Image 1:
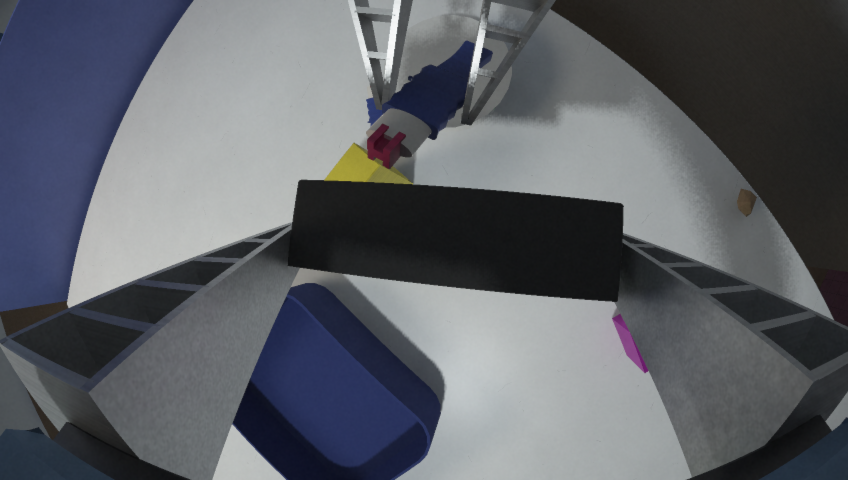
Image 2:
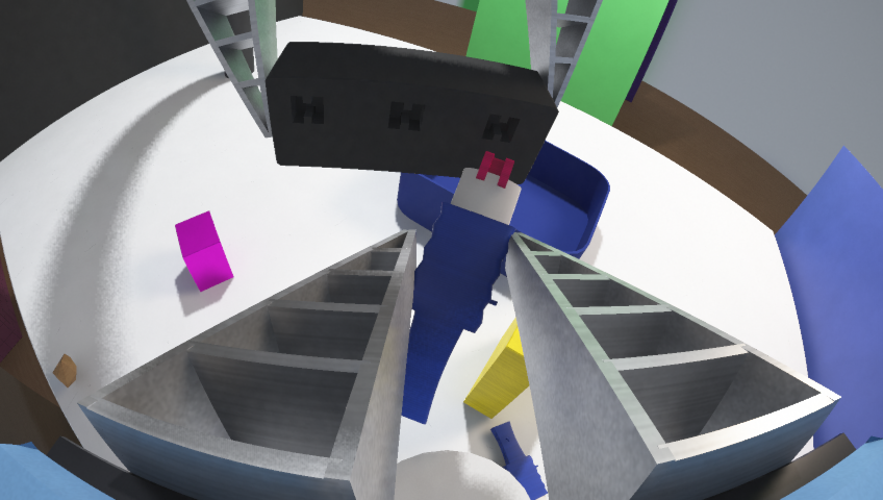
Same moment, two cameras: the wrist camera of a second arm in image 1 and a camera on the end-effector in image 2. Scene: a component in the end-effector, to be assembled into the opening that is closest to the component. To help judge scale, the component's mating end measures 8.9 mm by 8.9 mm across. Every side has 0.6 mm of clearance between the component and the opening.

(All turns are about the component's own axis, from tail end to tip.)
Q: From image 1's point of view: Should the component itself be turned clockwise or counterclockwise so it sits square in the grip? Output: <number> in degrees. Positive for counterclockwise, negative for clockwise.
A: 2.8
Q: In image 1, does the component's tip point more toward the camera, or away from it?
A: toward
